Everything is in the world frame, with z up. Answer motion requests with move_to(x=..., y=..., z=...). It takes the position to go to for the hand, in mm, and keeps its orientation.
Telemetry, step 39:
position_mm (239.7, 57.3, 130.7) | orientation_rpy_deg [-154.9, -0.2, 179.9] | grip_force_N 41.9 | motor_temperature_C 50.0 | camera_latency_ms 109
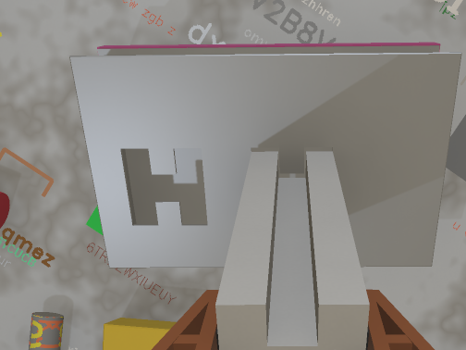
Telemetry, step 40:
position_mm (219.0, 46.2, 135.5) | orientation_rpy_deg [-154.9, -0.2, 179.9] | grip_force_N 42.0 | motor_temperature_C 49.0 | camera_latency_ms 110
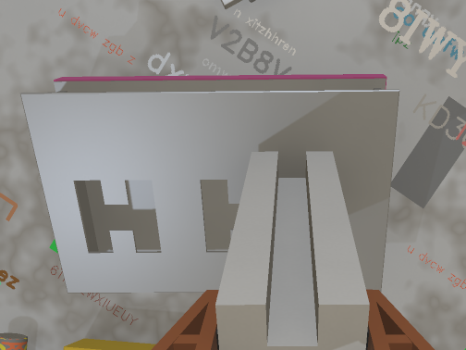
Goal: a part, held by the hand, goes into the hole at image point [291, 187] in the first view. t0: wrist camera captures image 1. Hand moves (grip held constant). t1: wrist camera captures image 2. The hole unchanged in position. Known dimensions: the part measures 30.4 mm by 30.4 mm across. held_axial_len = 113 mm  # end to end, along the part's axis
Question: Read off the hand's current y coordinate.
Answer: 46.2 mm

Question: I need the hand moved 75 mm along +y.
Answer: move_to(x=219.0, y=121.2, z=135.5)

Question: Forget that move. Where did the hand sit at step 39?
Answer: (239.7, 57.3, 130.7)
